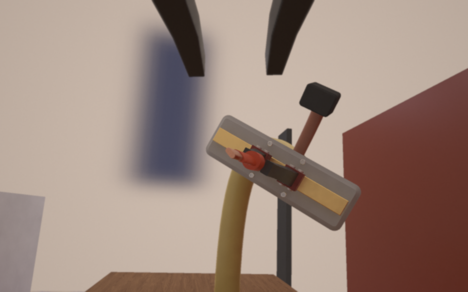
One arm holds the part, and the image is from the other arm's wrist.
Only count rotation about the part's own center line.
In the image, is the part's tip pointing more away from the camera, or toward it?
toward
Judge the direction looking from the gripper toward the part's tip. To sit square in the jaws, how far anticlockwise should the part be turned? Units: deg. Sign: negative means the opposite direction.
-19
